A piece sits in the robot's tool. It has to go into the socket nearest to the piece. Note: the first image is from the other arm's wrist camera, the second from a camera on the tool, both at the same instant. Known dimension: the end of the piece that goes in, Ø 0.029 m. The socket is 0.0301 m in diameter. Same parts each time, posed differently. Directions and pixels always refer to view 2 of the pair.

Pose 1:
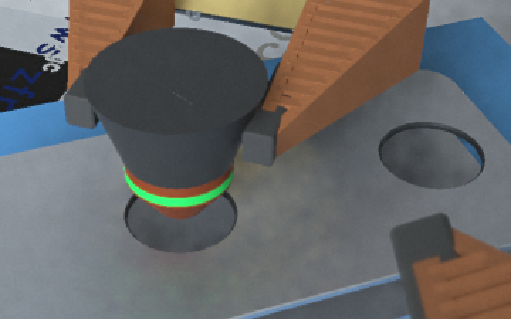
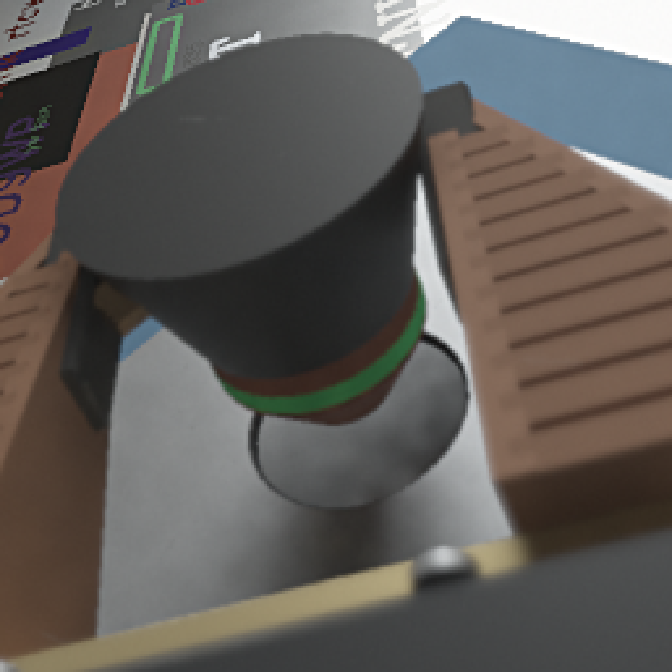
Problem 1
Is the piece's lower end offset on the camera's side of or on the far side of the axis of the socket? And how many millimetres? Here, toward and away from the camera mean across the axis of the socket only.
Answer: 0.3 mm to the far side
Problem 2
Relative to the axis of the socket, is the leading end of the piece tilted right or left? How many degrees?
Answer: 0°
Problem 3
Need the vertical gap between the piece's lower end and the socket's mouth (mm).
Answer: 4.2

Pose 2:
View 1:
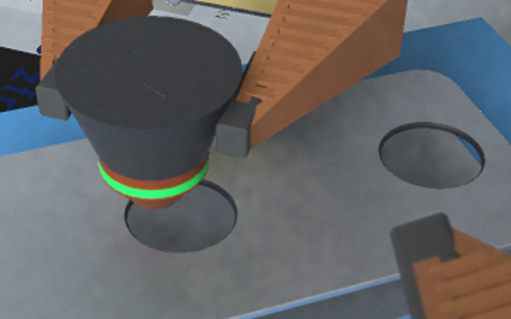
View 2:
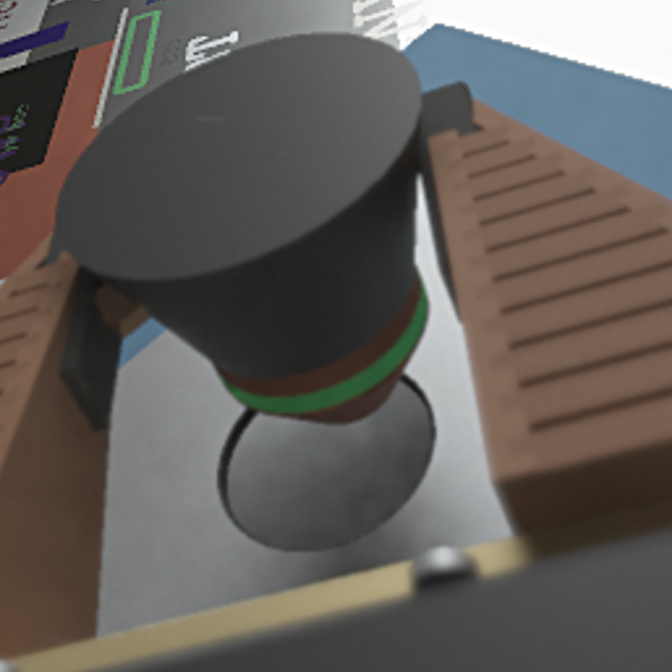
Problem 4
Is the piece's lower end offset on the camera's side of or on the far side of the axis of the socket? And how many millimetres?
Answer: 0.3 mm to the far side
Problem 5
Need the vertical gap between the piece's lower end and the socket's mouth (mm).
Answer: 7.9

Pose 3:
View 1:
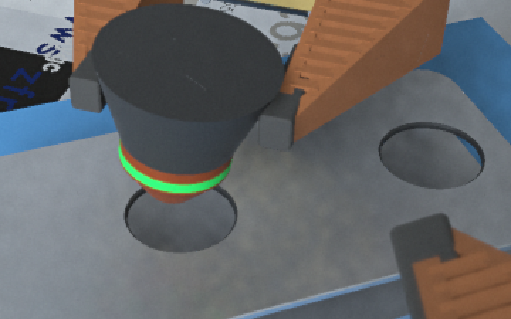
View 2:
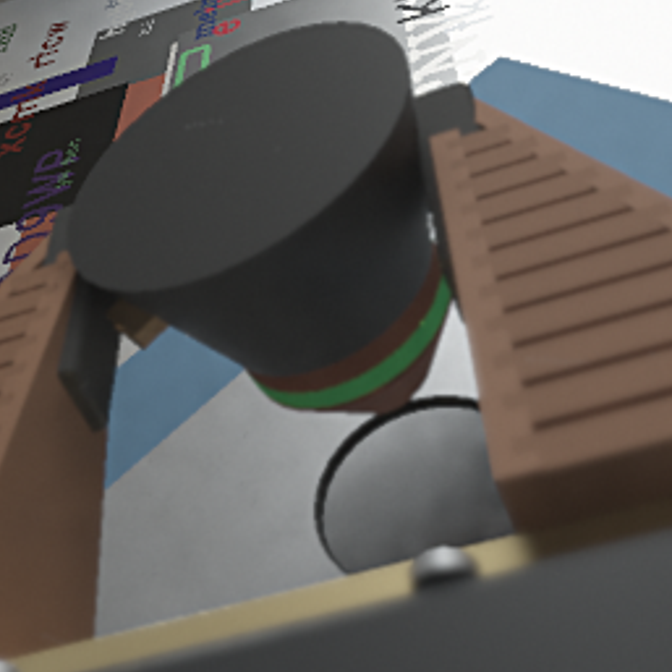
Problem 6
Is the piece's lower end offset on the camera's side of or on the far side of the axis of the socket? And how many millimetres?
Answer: 6.2 mm to the far side
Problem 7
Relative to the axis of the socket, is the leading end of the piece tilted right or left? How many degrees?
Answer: 8° right
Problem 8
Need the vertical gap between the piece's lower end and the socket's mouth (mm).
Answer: 15.2

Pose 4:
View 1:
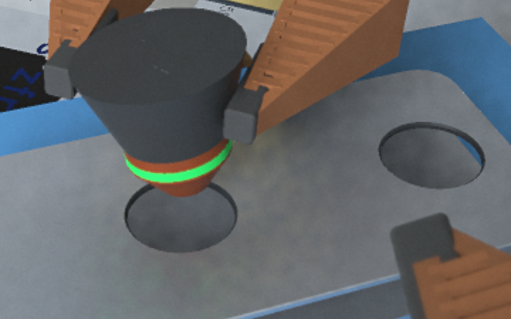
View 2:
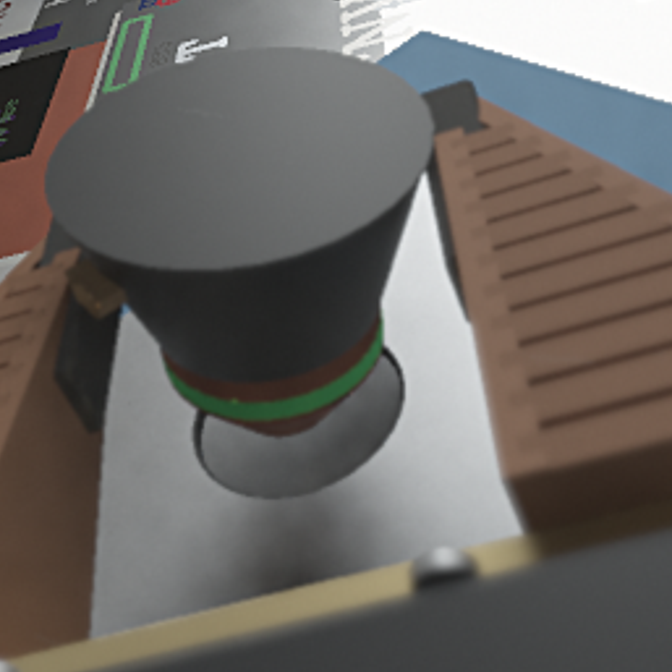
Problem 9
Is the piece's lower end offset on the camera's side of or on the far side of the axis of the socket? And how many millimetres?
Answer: 5.2 mm to the camera's side
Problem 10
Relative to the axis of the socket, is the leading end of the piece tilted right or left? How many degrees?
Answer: 9° left
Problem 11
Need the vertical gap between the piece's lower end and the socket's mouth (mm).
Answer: 7.0

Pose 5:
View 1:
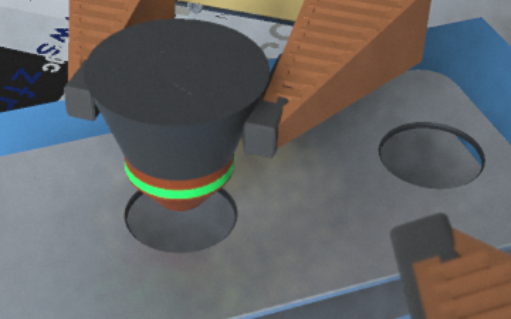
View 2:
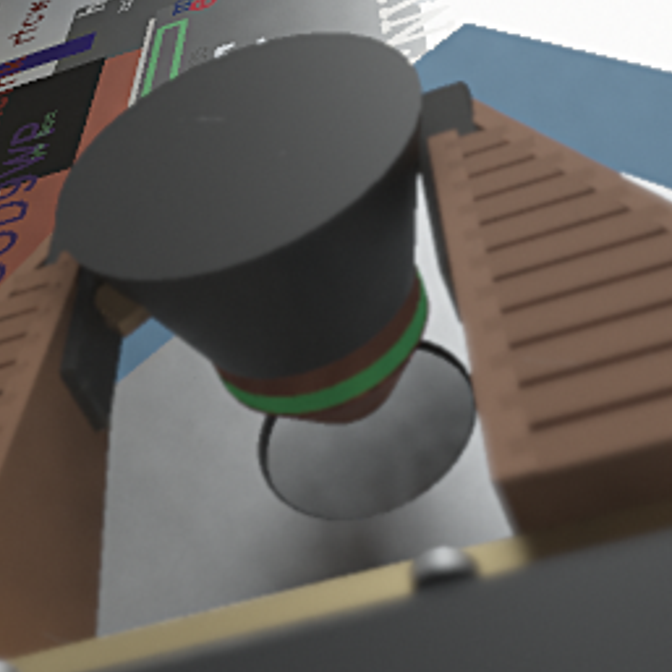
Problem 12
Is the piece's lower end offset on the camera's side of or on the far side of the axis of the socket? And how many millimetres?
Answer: 0.1 mm to the far side
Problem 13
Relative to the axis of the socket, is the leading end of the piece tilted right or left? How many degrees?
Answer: 0°
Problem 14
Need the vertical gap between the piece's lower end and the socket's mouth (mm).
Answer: 6.9
